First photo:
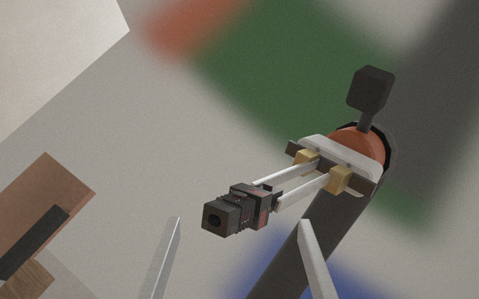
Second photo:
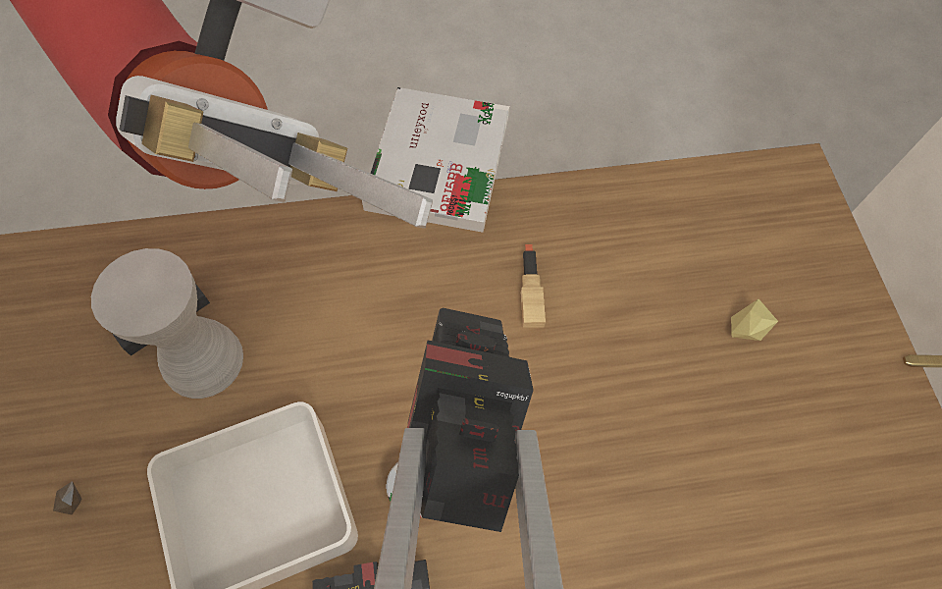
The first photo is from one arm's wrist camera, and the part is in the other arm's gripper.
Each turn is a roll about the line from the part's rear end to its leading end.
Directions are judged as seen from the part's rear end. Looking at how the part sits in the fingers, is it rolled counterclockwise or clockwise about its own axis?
Clockwise
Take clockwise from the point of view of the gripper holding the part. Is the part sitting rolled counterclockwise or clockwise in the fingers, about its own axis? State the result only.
Clockwise
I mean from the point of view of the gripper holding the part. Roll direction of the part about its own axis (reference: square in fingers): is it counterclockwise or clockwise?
Clockwise
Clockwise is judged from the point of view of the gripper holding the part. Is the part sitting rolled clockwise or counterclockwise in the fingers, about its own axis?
Clockwise
